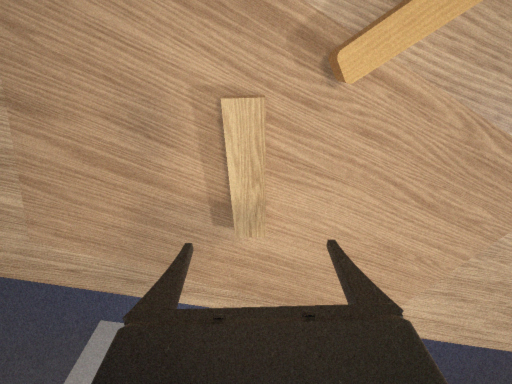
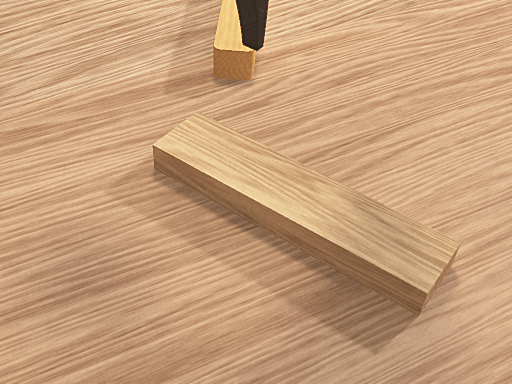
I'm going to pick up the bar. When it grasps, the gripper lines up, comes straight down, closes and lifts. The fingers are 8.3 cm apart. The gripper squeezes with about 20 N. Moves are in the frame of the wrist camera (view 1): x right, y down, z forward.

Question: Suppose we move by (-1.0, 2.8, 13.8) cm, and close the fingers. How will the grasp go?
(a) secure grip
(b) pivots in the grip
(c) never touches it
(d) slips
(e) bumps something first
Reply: c

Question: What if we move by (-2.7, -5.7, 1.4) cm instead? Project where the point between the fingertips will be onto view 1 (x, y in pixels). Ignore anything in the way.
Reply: (220, 155)

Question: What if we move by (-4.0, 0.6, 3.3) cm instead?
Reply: (207, 241)
